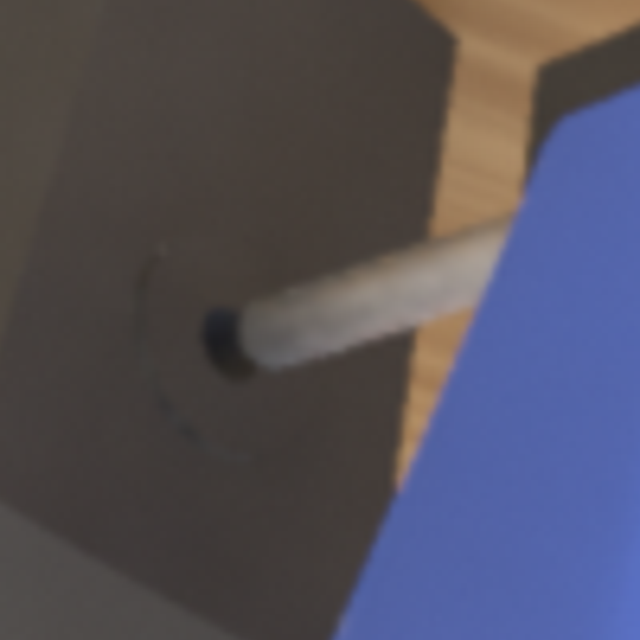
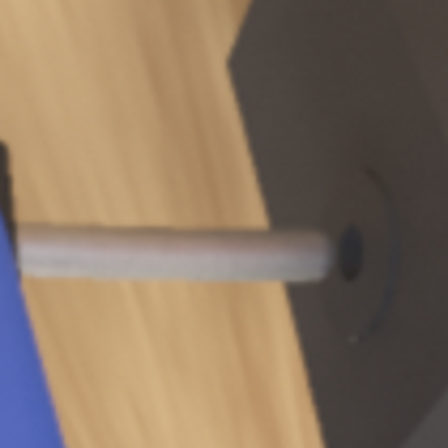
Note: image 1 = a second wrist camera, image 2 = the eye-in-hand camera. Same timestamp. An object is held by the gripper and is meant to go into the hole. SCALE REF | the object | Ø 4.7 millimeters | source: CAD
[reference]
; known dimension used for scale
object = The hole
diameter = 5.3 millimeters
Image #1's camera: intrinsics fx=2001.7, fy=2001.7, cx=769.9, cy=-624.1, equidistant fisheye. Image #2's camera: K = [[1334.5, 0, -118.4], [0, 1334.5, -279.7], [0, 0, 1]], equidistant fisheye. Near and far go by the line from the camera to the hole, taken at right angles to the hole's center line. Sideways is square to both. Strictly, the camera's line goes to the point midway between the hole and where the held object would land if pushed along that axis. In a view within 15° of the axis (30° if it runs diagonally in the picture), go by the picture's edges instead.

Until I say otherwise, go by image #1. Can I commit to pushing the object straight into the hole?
Yes. It's lined up and straight, so slide it straight in.
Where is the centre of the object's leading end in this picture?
[249, 339]
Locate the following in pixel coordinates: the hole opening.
[230, 343]
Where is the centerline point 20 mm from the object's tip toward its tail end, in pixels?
[486, 260]
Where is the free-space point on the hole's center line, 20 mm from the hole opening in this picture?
[463, 266]
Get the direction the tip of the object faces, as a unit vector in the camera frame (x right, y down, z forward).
[-0.83, 0.48, 0.28]
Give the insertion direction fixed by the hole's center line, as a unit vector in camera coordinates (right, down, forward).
[-0.83, 0.48, 0.28]
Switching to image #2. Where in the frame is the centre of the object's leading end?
[333, 254]
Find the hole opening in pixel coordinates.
[350, 253]
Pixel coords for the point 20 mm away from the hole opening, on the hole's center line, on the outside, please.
[138, 252]
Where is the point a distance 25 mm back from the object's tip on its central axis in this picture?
[62, 250]
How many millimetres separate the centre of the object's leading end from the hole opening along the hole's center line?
1.7 mm
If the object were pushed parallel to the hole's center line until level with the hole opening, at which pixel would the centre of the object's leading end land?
[351, 254]
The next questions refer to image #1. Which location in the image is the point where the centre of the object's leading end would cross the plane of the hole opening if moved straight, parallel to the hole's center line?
[231, 345]
